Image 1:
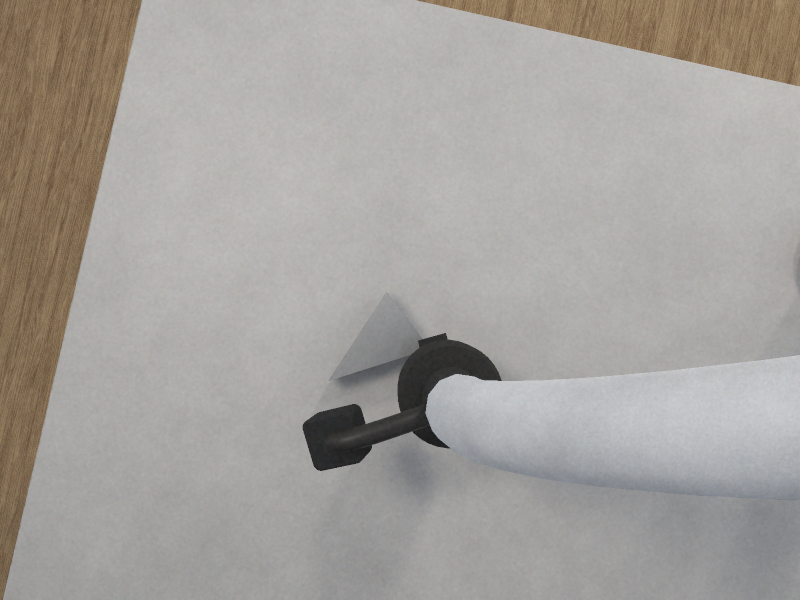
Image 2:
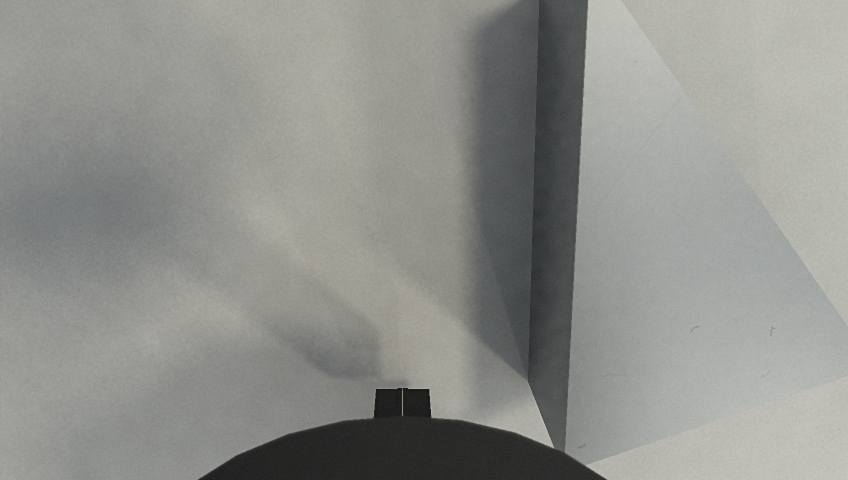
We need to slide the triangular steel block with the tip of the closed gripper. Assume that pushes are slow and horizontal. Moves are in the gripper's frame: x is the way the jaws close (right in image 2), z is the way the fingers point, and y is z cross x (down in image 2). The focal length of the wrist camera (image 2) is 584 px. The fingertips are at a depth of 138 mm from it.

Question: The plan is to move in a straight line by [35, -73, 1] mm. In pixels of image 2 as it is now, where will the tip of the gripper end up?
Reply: [579, 93]

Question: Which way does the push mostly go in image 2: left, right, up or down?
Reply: up

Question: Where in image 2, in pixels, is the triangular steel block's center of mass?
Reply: [642, 259]

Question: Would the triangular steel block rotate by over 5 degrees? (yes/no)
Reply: yes
